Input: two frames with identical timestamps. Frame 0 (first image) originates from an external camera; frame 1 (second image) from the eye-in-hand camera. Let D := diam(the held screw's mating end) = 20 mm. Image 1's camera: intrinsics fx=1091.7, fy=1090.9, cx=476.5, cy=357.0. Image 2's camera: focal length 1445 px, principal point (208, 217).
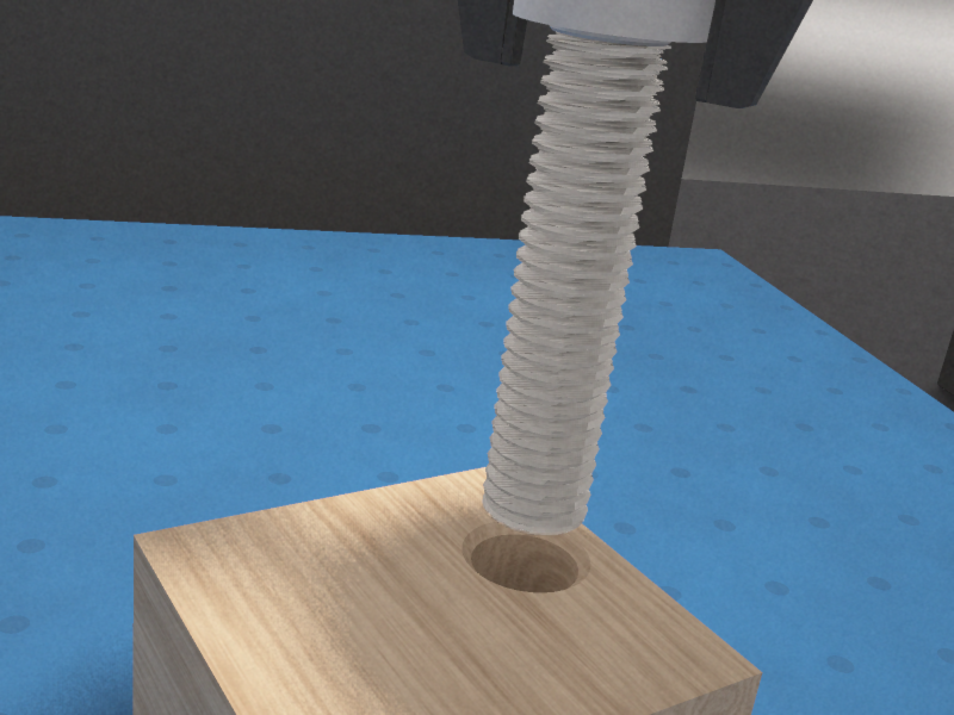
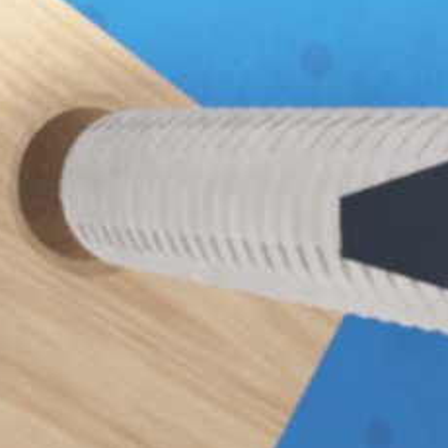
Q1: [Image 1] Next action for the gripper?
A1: It's lined up and straight, so slide it straight in.
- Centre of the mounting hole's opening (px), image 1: (526, 554)
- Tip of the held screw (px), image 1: (533, 509)
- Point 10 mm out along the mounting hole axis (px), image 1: (533, 508)
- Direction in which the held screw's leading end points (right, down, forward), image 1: [-0.12, 0.92, 0.38]
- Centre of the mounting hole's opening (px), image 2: (95, 184)
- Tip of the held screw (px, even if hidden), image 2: (129, 187)
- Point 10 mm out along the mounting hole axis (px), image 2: (130, 187)
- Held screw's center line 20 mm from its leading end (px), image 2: (209, 195)
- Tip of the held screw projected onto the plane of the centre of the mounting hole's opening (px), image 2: (95, 184)
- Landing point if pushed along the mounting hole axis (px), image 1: (526, 554)
